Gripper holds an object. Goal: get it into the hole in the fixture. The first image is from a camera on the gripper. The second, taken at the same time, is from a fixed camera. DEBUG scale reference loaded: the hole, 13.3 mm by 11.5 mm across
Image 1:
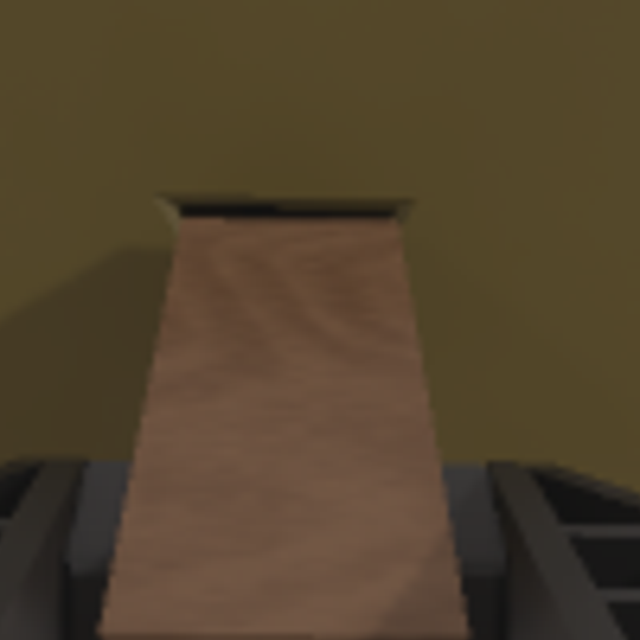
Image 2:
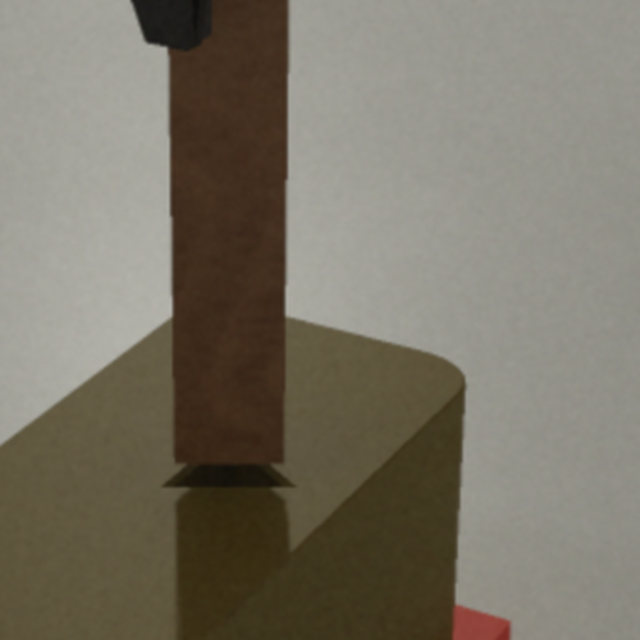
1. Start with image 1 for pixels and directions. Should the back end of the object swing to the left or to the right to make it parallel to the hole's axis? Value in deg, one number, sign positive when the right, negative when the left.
0
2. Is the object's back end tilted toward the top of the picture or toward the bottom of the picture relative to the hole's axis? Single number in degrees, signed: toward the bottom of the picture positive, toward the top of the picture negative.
0
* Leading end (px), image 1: (289, 281)
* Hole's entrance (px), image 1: (285, 272)
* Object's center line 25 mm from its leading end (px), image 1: (287, 383)
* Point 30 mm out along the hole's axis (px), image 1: (283, 393)
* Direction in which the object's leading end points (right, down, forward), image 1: [-0.01, -0.14, 0.99]
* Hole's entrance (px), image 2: (228, 467)
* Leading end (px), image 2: (229, 447)
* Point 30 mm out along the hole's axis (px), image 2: (227, 231)
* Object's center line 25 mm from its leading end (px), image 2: (228, 251)
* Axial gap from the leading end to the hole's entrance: 2.5 mm
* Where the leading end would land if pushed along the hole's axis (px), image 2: (229, 466)
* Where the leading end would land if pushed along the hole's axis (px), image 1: (289, 272)
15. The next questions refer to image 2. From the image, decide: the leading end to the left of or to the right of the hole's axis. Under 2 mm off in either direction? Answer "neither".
neither
